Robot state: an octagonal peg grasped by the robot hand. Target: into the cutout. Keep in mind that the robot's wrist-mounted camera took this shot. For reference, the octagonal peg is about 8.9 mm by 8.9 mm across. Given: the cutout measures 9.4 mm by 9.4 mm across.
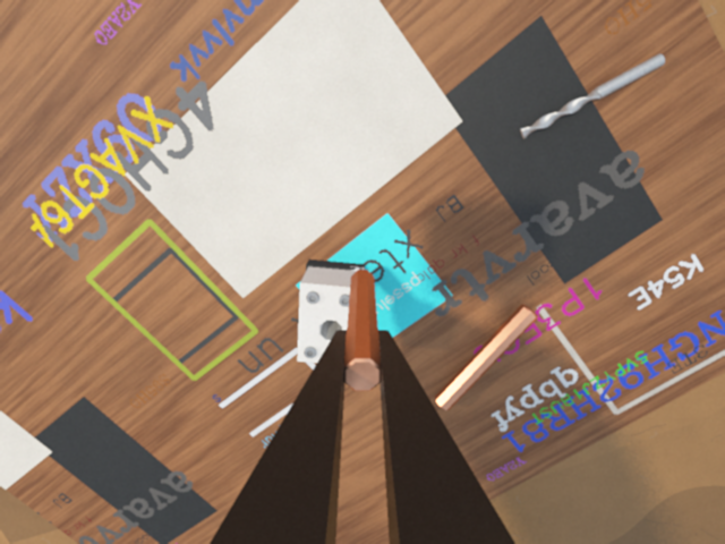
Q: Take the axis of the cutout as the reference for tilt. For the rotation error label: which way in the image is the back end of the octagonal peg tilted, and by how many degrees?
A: Right, 1.8°

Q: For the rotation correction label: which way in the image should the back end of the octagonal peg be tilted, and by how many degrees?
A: Left, 1.8°

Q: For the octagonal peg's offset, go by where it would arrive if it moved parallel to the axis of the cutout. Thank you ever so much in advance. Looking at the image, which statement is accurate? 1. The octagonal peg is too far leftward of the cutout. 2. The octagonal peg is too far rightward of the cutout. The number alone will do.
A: 2

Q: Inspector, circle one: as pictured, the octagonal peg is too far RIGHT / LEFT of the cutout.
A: Right

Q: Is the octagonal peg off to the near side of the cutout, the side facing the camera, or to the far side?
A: near

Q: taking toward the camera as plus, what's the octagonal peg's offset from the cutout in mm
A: +27 mm
